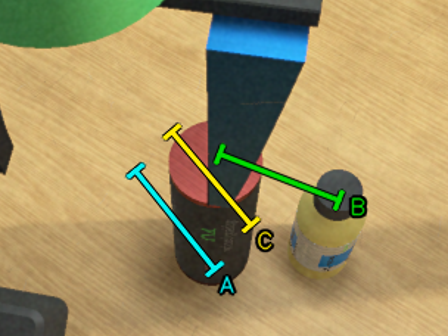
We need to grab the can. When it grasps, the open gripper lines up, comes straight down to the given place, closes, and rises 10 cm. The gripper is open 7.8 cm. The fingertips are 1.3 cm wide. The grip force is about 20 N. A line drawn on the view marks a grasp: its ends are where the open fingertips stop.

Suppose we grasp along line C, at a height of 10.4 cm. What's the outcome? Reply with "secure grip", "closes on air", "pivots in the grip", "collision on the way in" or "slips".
secure grip
